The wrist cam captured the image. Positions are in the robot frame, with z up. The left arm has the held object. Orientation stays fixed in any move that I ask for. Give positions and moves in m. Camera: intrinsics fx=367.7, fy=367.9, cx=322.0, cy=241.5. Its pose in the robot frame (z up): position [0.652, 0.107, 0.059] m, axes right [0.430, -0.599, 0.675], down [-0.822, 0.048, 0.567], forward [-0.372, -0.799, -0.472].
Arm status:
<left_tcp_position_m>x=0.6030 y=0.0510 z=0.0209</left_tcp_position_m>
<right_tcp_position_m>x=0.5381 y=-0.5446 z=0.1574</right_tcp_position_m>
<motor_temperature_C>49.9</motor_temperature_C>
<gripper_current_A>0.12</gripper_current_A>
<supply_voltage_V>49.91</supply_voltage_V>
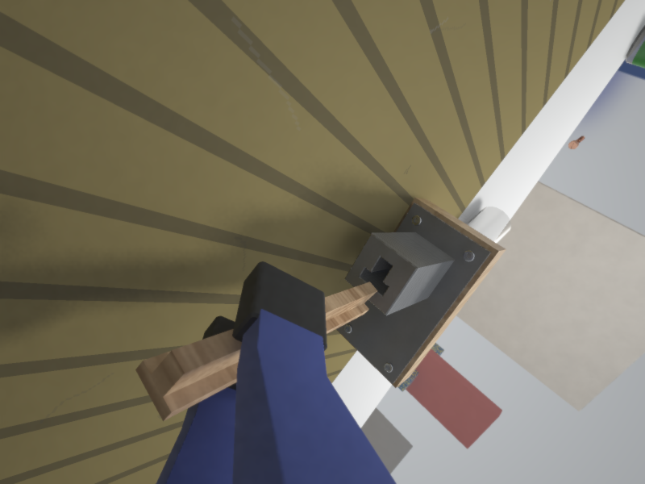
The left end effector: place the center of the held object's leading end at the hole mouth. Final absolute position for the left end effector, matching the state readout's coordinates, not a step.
x=0.6113 y=0.0487 z=0.0203
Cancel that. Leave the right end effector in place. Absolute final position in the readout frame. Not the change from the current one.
x=0.5381 y=-0.5446 z=0.1574
